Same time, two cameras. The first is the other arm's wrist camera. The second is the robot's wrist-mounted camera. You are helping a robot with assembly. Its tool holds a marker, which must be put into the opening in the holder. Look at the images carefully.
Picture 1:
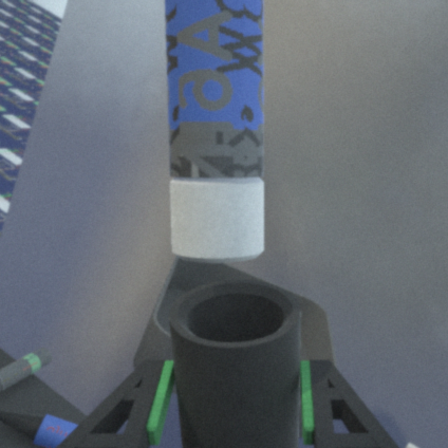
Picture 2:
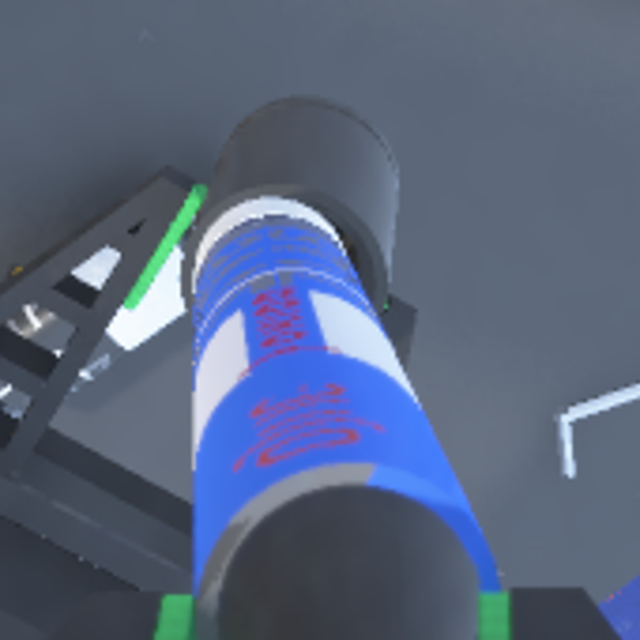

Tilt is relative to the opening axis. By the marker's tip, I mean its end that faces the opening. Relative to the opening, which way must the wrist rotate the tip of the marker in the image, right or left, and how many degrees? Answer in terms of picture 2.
Right, 5 degrees
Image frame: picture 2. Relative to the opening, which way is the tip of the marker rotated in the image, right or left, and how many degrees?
Left, 5 degrees
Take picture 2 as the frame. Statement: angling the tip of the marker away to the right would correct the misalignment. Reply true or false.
true
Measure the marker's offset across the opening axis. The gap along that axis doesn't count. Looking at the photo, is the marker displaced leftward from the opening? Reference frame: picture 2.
Yes
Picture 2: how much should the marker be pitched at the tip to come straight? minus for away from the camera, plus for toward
+14°
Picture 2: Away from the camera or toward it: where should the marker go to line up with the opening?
Away from it
